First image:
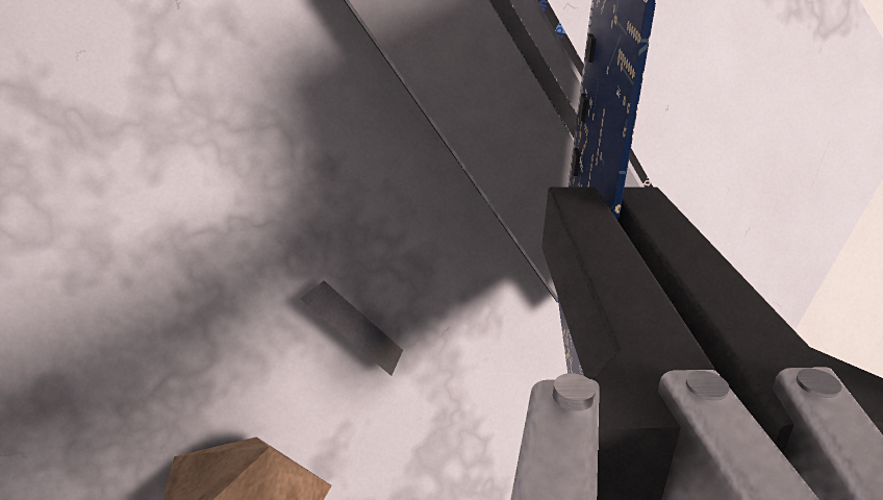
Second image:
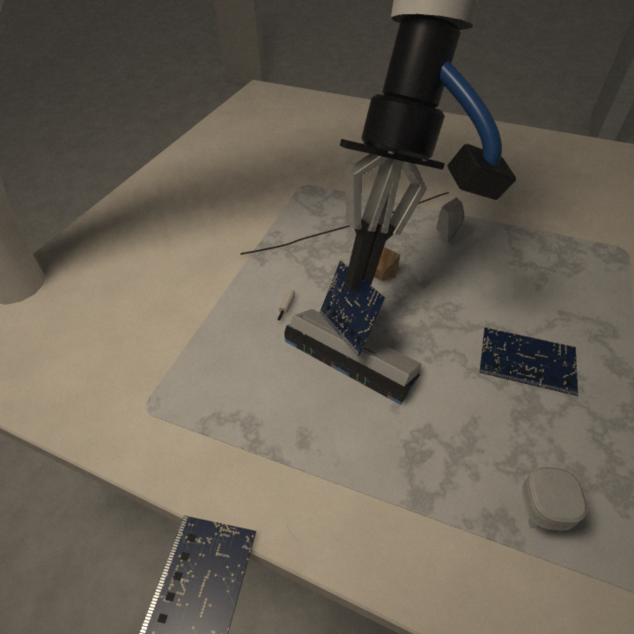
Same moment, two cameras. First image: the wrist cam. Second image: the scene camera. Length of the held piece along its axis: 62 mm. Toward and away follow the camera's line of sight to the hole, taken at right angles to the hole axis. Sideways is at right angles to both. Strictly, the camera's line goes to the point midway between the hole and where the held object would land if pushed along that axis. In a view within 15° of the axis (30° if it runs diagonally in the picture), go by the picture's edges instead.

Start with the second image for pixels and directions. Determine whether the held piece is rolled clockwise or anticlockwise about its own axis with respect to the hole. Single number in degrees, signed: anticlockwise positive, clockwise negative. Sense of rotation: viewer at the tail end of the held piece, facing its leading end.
-36
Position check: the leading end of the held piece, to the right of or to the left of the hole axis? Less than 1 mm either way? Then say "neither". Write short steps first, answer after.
Leading end at (337, 332), hole at (339, 335)
Gap along the axis ≈ 1.5 mm
Pushed straight in, it lands at (337, 334)
Its miss has a component of 2.4 px to the left
Scale that way ≈ 0.98 px/mm
Offset = 2.4 / 0.98 = 2.4 mm
Final answer: left
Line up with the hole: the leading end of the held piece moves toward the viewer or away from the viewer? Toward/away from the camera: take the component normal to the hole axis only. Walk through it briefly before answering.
The second image: leading end at (337, 332), hole at (339, 335)
The first image: leading end at (577, 132), hole at (572, 122)
Let g be the gap along the axis, d the offset away from the second image's camera, and s the offset to the right in the second image
s ≈ -2.5 mm
In the second image it looks 1.8 mm out along the axis: 0.92 g + 0.39 d = 1.8
In the first image it looks 0.0 mm across the axis (right is positive): -0.92 d - 0.39 s = 0.0
Solving: g = 1.5 mm, d = 1.1 mm
Final answer: toward
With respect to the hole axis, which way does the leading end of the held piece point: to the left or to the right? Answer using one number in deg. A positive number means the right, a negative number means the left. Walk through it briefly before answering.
Leading end at (337, 332)
30 mm back along its center line: (348, 306)
If it were straight, that would be at (346, 306)
The difference has a component of 2.1 px to the right
At about 1.0 px/mm, that's 2.1 / 1.0 = 2.1 mm
Its tail end leans asin(2.1 / 30) = 4° that way, so its leading end points to the left
Final answer: -4
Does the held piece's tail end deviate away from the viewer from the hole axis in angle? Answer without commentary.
yes
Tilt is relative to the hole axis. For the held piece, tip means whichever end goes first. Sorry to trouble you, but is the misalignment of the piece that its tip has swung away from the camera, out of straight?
No
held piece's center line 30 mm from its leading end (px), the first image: (590, 175)
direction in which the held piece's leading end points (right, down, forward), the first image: [0.08, -0.48, 0.87]
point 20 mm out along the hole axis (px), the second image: (345, 317)
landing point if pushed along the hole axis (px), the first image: (576, 130)
